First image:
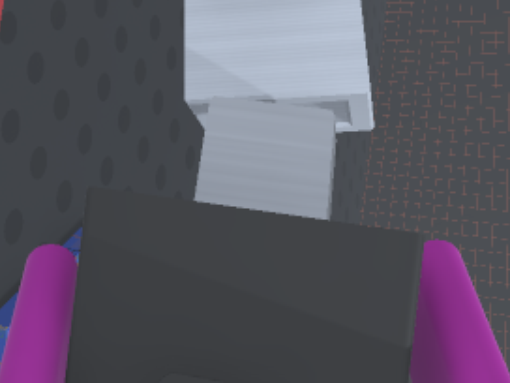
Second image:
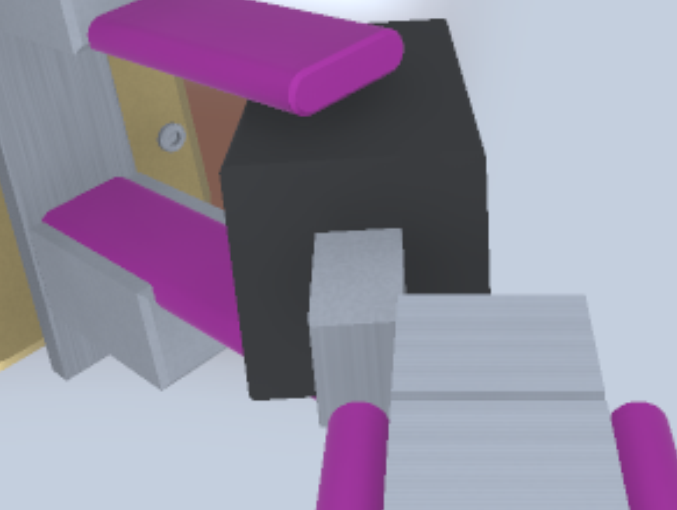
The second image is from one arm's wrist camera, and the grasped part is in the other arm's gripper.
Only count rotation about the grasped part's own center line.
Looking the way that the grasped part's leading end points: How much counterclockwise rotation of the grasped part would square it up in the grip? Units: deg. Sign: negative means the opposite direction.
-8
